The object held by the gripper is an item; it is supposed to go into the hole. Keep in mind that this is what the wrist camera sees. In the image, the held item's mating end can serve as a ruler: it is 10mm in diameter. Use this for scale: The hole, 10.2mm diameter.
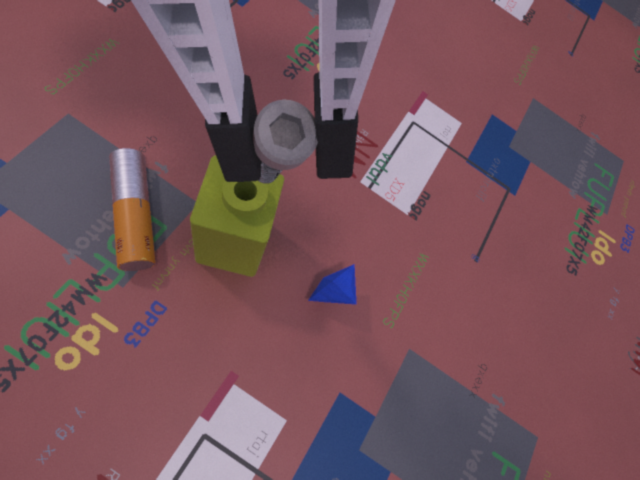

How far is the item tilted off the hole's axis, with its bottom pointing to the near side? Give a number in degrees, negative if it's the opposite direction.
-20
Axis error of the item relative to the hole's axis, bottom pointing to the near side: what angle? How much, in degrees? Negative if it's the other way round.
-20
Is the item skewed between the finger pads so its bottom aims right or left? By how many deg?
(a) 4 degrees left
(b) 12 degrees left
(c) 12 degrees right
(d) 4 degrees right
b
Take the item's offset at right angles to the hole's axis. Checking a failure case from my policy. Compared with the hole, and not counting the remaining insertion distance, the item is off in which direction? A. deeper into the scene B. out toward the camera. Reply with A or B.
B
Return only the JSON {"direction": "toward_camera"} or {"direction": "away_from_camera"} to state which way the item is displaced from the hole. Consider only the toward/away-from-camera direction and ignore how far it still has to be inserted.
{"direction": "toward_camera"}
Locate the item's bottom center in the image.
[265, 171]
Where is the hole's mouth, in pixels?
[245, 190]
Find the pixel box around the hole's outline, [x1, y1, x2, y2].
[233, 179, 257, 200]
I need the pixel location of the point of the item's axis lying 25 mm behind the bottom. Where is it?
[272, 159]
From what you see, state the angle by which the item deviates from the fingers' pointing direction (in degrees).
30
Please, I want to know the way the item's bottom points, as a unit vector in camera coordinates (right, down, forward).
[-0.21, -0.01, 0.98]
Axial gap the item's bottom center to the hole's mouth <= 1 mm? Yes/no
no
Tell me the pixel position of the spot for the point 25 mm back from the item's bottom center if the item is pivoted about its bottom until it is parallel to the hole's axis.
[274, 133]
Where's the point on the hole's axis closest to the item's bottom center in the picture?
[250, 160]
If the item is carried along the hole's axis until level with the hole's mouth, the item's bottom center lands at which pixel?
[258, 199]
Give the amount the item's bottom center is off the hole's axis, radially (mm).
7
